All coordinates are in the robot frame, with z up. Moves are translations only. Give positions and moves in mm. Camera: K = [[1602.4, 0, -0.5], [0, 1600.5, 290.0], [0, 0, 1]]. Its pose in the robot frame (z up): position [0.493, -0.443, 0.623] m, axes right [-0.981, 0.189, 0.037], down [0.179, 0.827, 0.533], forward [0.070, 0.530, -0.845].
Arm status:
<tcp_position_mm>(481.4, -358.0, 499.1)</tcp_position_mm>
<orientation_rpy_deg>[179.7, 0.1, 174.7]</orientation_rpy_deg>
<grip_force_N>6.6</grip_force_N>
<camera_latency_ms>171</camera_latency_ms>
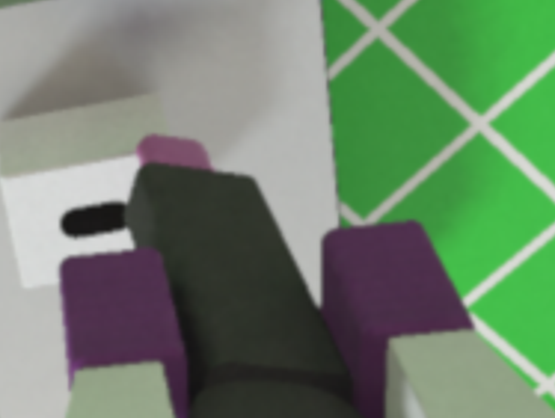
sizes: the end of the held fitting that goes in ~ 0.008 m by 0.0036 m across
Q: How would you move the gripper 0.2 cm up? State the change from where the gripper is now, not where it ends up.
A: (0.0, 0.0, 2.0)
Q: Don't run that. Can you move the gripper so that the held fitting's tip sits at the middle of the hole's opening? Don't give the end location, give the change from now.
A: (9.3, 7.5, -1.0)
